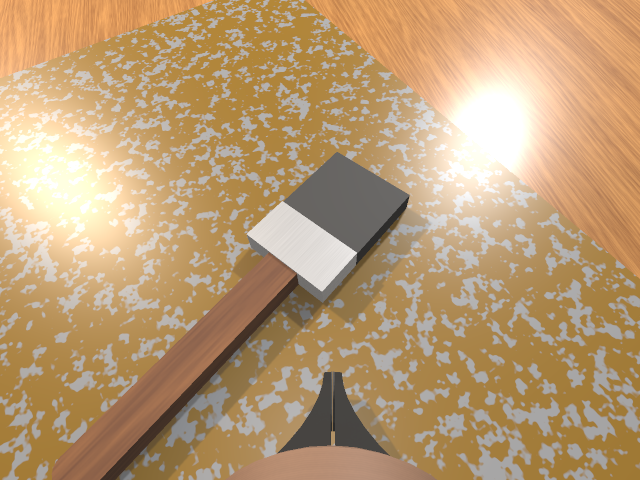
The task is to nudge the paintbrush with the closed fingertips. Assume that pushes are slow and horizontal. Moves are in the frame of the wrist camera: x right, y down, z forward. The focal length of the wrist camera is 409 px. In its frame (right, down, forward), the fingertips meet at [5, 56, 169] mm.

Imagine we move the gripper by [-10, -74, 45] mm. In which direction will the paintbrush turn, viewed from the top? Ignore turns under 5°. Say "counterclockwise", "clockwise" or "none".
counterclockwise

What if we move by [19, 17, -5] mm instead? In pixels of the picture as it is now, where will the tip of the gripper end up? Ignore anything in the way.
[381, 422]

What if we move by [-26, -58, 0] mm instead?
[270, 235]
